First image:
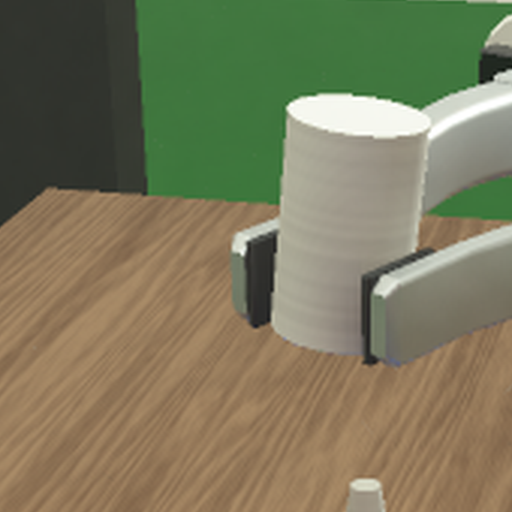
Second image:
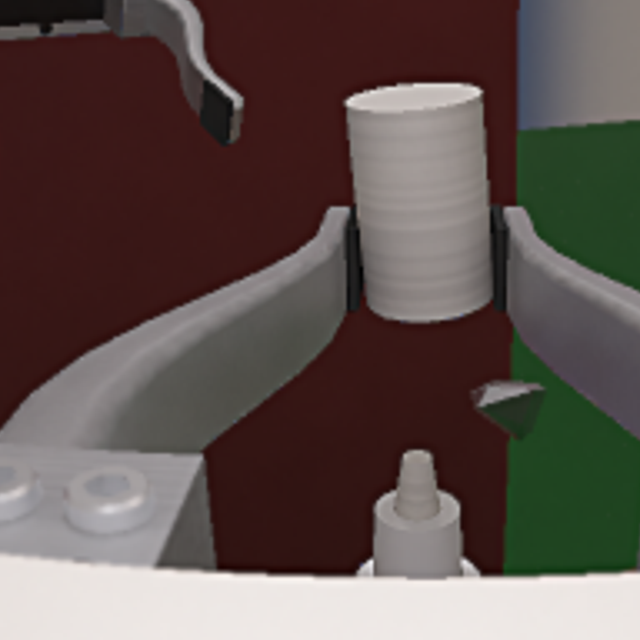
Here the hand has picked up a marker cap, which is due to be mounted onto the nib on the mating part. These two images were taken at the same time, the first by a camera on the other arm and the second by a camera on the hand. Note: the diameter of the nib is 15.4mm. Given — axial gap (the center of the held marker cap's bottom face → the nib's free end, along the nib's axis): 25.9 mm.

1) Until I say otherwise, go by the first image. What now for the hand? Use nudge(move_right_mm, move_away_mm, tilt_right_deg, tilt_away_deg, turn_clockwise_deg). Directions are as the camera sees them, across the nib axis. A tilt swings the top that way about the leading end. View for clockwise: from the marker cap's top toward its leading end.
nudge(4.0, 1.5, -6, 0, 0)
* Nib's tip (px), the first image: (365, 484)
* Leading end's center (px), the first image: (338, 329)
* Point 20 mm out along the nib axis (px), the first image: (365, 363)
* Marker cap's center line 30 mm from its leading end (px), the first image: (358, 123)
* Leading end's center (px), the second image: (430, 296)
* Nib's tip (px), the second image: (417, 457)
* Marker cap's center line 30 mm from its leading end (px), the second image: (414, 103)
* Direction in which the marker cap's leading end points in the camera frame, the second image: [0.08, 0.95, 0.29]
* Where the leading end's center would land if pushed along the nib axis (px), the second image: (430, 445)
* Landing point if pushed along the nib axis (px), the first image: (339, 489)

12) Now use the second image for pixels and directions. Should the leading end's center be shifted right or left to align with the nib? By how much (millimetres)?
Left, 2.1 mm
